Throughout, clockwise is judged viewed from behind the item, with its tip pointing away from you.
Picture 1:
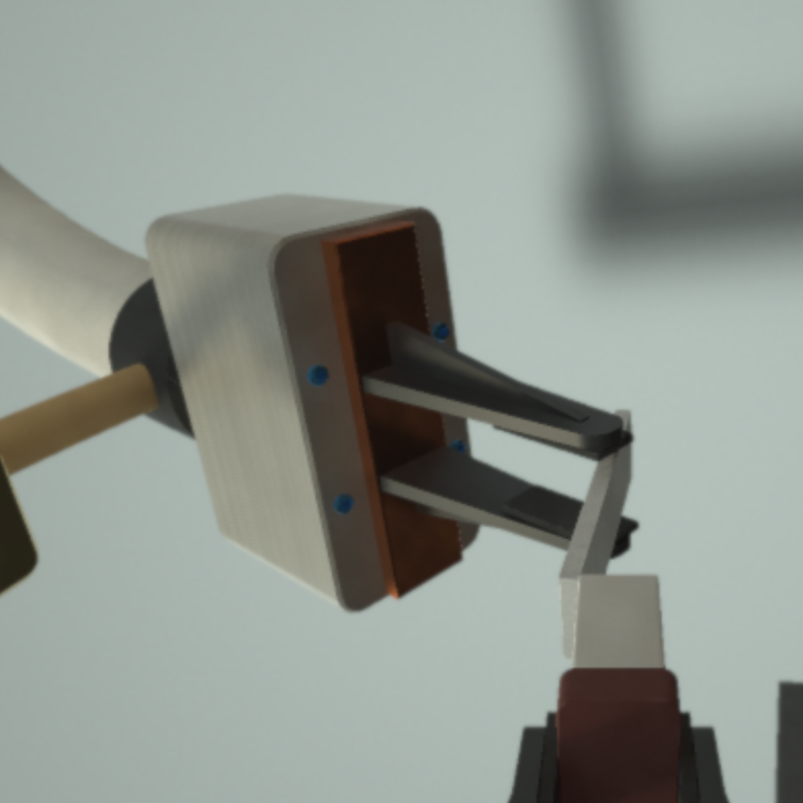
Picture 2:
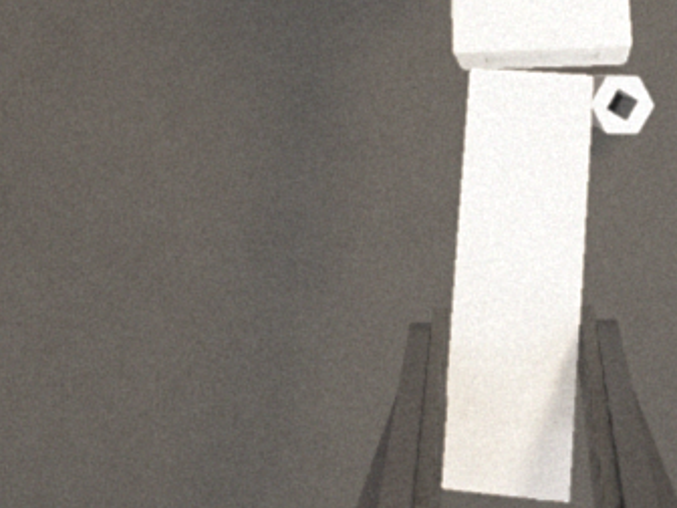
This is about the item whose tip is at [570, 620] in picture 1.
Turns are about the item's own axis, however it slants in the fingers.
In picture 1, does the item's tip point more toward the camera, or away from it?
Toward
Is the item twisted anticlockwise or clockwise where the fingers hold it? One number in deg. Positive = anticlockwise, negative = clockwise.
3.5
